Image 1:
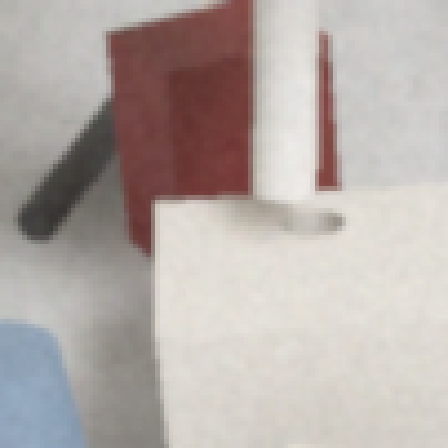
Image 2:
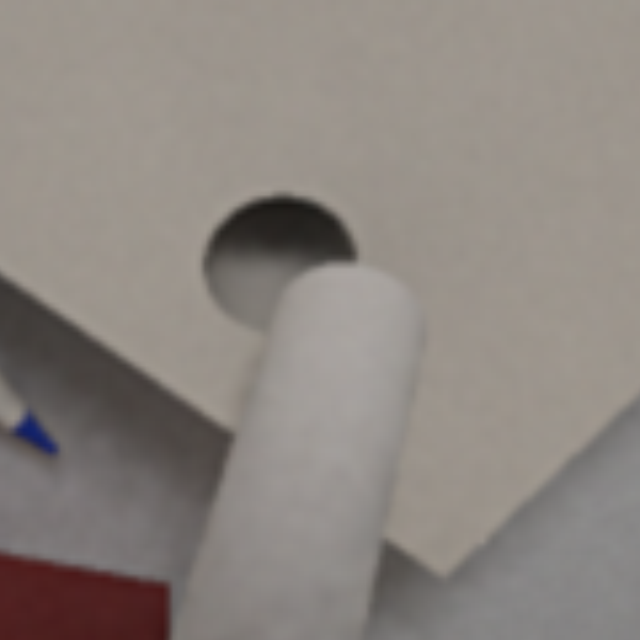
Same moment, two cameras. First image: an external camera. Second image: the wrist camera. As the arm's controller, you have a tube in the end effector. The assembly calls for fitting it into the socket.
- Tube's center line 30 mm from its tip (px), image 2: [276, 601]
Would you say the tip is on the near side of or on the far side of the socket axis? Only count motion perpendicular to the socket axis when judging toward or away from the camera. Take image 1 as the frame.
Near side
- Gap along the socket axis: 6.7 mm
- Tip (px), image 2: [349, 330]
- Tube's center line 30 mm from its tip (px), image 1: [287, 19]
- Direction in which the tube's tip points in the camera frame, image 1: [-0.05, 0.89, 0.45]
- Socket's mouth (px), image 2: [280, 266]
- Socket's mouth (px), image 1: [313, 223]
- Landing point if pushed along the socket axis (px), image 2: [345, 285]
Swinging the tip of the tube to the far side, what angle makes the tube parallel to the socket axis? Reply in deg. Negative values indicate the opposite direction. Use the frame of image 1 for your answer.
11
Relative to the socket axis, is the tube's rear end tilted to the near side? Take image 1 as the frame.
No
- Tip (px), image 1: [284, 193]
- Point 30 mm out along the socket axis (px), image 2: [293, 489]
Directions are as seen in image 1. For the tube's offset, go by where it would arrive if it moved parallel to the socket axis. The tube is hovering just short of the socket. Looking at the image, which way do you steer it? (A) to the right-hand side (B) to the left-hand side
A
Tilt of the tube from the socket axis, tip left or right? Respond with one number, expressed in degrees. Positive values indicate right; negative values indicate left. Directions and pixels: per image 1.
-6
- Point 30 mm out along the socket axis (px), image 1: [300, 61]
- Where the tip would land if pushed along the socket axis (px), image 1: [287, 229]
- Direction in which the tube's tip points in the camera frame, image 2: [0.21, -0.64, 0.74]
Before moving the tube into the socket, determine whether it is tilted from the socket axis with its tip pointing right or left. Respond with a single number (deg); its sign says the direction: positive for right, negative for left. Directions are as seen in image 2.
12
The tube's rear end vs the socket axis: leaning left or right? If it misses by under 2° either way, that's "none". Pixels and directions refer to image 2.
Left
